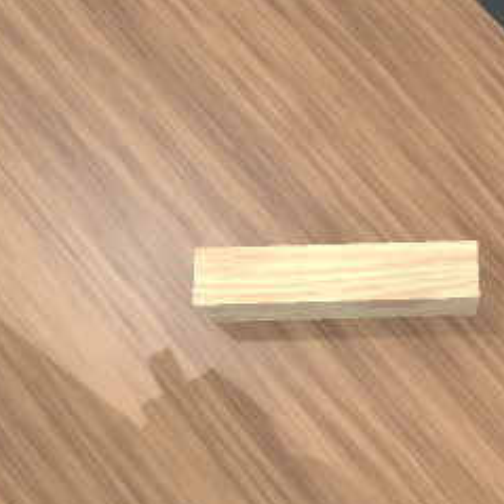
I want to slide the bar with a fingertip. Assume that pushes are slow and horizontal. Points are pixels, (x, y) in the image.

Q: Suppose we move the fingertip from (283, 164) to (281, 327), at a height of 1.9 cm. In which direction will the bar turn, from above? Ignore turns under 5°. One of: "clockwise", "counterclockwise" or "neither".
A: counterclockwise

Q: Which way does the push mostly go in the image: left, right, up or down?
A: down
